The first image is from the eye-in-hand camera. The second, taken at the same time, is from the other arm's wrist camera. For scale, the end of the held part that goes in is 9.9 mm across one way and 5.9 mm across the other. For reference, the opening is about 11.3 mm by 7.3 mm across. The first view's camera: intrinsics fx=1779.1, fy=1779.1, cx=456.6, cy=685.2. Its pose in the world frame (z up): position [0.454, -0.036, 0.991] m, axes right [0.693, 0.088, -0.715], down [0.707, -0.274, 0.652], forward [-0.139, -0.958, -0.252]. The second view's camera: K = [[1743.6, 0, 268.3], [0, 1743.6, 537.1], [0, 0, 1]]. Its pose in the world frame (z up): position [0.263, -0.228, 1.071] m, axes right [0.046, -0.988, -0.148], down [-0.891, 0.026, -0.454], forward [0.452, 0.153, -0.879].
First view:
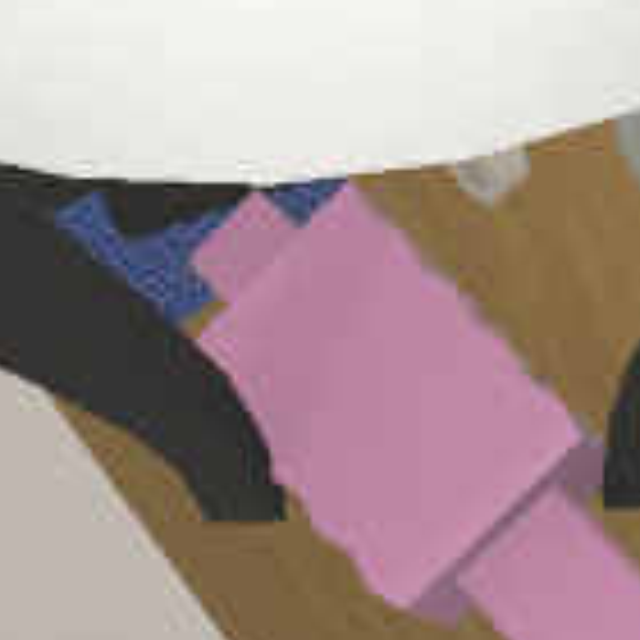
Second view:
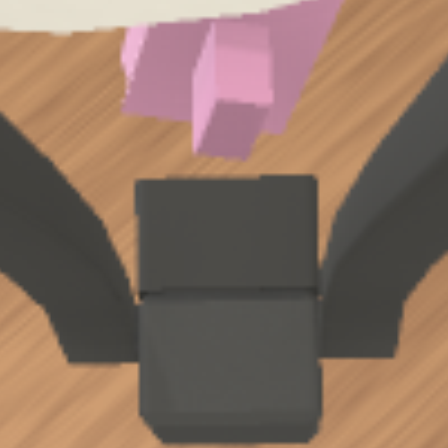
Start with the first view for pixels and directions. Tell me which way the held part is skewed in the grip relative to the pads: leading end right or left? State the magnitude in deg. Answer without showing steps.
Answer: 39 degrees left

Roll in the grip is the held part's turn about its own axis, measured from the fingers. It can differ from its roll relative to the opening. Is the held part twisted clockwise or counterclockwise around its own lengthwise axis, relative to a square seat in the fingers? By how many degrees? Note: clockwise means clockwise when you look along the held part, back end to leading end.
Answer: 18 degrees counterclockwise

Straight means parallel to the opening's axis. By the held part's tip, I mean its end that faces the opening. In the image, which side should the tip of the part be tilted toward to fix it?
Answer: Right

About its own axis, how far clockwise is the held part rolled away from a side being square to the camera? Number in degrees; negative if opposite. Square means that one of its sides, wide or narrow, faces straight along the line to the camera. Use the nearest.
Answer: -5

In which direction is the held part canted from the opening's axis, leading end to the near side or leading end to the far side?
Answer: Far side

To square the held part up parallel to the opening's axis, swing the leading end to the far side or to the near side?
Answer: Near side

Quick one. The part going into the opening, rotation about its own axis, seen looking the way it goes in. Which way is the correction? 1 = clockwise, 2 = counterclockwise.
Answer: 1

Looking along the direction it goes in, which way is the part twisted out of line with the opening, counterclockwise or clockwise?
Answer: It's twisted 17° counterclockwise out of line.

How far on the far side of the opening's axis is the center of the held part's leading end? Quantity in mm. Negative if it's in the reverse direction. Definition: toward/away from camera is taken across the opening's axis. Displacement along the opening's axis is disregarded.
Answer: 0.4

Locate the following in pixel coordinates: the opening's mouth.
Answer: (206,167)

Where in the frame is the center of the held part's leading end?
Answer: (233,232)

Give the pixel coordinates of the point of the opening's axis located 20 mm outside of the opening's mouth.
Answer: (267,338)

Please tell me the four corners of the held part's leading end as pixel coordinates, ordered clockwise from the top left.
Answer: (254,189), (276,207), (212,274), (189,258)

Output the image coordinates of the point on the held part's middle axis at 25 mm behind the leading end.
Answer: (391,404)

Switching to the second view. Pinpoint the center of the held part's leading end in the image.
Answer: (232,130)

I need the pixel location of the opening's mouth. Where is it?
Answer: (230,203)

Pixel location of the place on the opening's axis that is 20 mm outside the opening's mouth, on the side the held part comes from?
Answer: (226,12)

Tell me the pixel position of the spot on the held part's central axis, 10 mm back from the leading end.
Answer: (229,52)

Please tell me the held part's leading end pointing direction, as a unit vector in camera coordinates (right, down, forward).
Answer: [0.04, 0.92, -0.40]

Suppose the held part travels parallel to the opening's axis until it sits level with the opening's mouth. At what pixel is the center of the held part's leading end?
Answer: (234,204)

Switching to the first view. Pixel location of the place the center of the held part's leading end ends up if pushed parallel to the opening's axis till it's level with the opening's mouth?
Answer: (210,168)
